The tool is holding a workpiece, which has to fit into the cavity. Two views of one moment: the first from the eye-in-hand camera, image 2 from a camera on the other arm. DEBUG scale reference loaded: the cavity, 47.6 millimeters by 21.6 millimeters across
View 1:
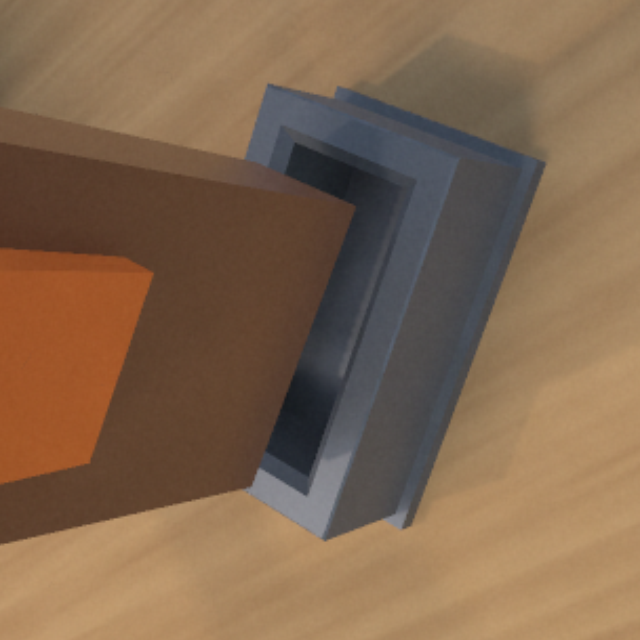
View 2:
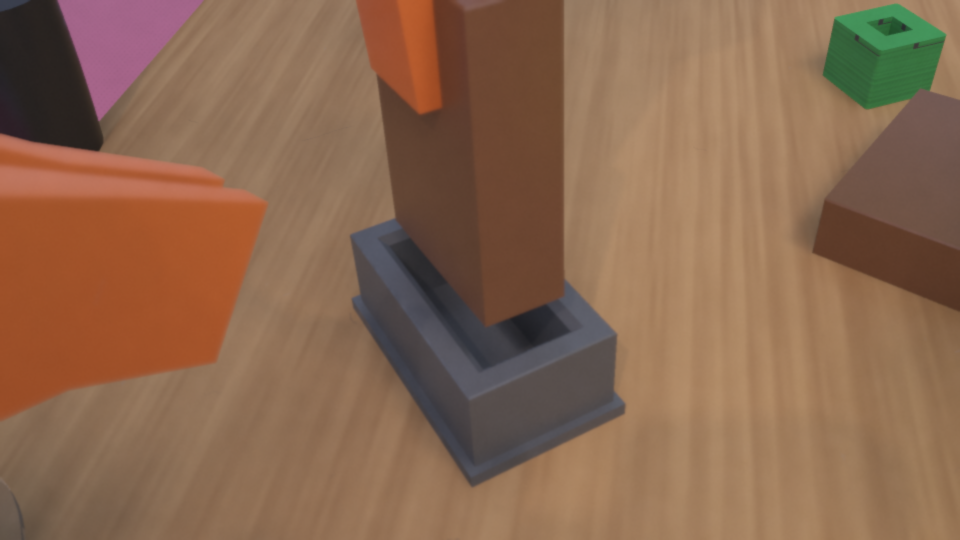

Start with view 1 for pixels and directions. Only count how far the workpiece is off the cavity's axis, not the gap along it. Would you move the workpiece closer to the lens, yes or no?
Yes
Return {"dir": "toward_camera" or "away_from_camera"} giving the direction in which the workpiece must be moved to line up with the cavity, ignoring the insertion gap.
{"dir": "toward_camera"}
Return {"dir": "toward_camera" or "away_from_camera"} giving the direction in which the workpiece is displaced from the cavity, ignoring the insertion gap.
{"dir": "away_from_camera"}
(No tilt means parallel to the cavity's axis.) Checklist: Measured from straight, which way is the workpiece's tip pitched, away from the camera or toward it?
The tip is pitched 3° away from the camera.
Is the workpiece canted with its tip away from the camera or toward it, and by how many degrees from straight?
Tip away from the camera, 3°
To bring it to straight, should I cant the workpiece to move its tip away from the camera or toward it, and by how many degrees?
Tip toward the camera, 3°
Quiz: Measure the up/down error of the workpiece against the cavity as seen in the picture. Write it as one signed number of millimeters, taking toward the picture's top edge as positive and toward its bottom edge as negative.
-2 mm
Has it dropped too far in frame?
Yes
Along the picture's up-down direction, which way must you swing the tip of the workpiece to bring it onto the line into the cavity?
Upward
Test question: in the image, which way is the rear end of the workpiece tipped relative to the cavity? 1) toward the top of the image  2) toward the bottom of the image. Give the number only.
1
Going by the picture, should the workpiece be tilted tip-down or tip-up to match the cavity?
tip-up
